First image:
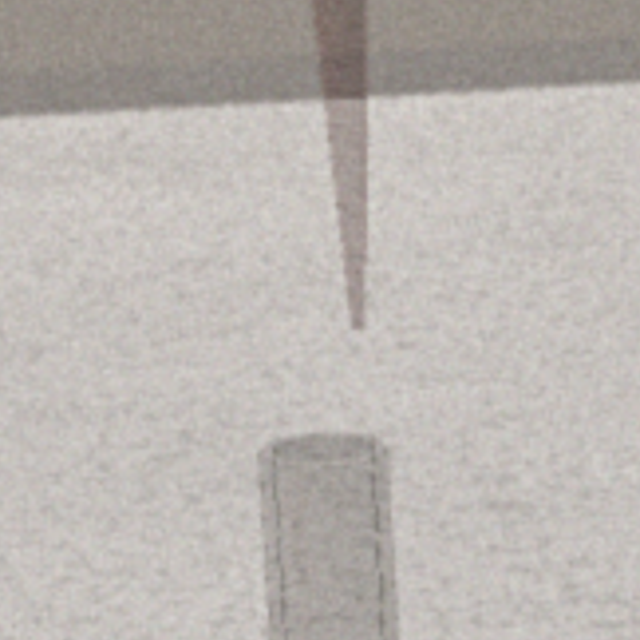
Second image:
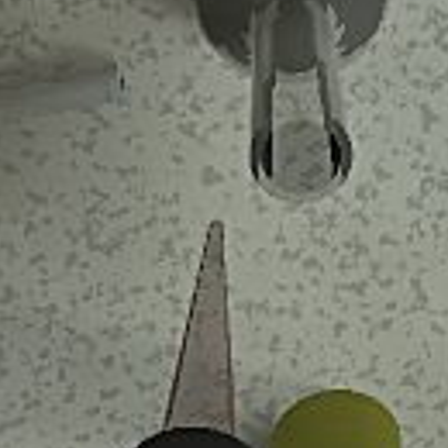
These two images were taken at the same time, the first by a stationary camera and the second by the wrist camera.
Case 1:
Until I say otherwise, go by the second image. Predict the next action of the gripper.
Move the grasped nozzle 11 mm right and 3 mm to the near side. Then guide it straight in.
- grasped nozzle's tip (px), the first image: [358, 327]
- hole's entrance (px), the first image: [322, 448]
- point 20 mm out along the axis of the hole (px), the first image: [311, 264]
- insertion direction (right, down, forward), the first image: [0.07, 0.98, 0.20]
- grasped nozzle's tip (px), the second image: [216, 225]
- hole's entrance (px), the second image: [301, 157]
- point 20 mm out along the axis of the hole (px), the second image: [304, 220]
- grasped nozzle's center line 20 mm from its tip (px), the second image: [210, 301]
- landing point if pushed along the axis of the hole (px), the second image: [220, 176]
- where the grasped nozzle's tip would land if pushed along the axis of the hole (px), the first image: [367, 473]
